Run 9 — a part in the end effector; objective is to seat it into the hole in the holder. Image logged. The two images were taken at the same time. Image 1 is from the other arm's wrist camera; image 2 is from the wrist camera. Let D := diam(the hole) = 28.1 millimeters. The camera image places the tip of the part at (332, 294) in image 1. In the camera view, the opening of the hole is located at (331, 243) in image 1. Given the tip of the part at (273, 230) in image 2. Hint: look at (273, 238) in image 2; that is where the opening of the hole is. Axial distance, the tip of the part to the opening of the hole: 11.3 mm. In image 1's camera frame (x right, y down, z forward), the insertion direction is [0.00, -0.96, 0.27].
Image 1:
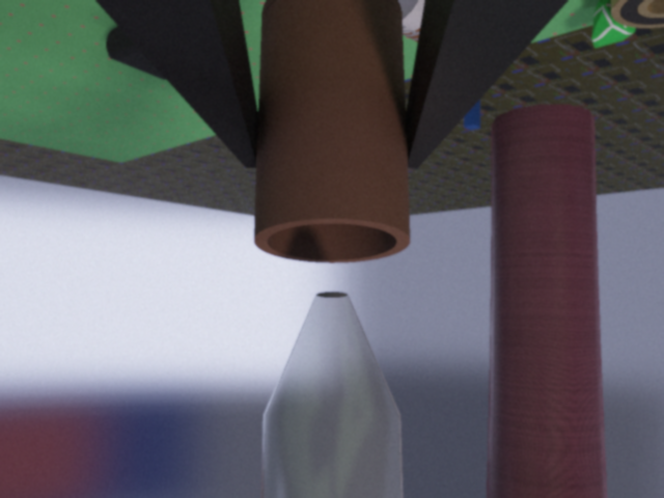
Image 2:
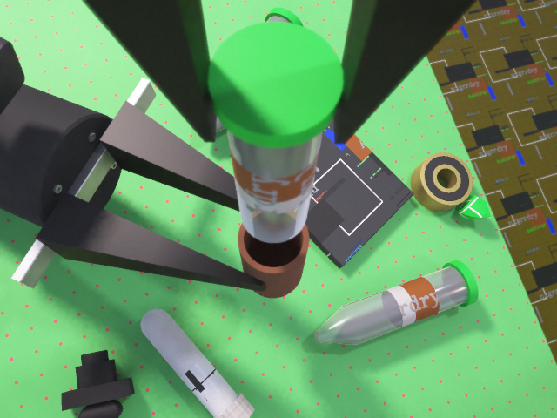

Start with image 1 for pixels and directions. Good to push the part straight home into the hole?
Yes. It's lined up and straight, so slide it straight in.
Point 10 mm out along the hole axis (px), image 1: (331, 288)
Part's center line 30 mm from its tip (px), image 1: (332, 442)
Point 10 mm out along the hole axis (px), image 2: (273, 231)
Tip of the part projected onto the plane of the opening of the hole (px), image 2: (273, 238)
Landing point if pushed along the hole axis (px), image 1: (332, 243)
